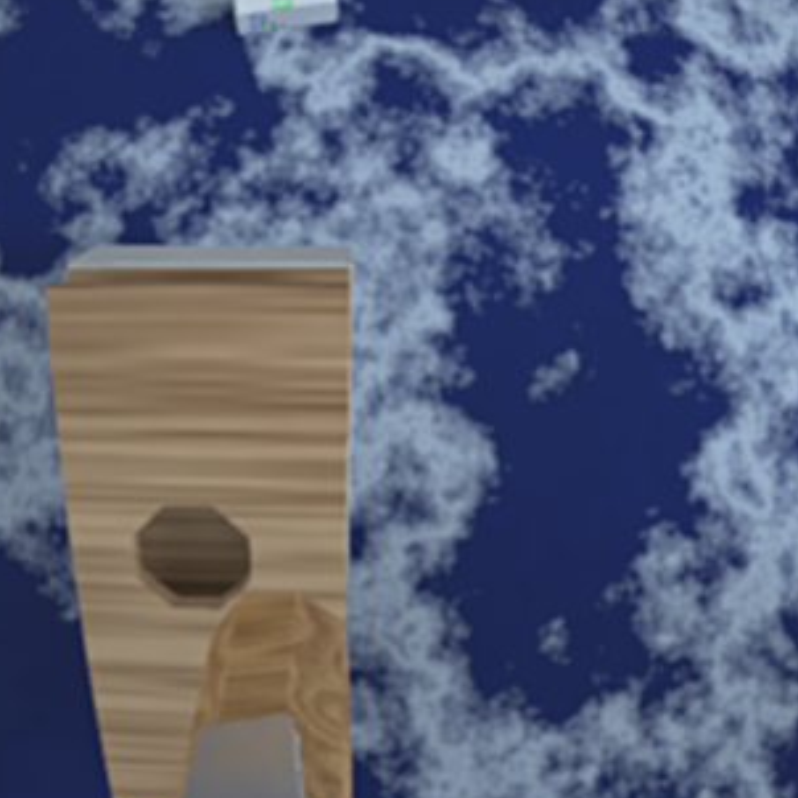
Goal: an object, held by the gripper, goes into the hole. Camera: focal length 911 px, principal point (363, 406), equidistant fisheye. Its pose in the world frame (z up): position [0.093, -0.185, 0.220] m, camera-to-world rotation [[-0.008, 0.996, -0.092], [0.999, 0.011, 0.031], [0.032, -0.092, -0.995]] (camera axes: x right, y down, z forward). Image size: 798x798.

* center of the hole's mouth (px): (192, 558)
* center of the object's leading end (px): (280, 648)
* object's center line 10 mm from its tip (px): (276, 688)
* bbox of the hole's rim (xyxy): [133, 505, 251, 608]
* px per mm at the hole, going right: 5.5
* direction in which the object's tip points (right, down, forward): [-0.03, -0.35, 0.94]
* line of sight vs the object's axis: 36°
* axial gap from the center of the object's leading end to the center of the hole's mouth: 28 mm
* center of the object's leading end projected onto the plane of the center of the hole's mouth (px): (289, 557)

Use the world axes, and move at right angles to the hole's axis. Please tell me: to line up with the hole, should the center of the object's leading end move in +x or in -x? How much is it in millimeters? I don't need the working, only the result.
1 mm +x

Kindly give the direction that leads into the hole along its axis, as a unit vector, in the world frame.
[-0.43, 0.00, -0.90]

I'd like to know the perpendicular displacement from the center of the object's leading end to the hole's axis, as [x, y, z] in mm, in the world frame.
[0.6, -17.7, -0.3]

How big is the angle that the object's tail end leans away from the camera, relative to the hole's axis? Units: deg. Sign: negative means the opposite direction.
0

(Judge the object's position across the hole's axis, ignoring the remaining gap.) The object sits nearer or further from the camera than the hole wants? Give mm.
Nearer, 4 mm.

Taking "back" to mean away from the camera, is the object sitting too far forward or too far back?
too far forward

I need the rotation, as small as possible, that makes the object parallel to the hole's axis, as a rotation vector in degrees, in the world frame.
[0, 0, 0]
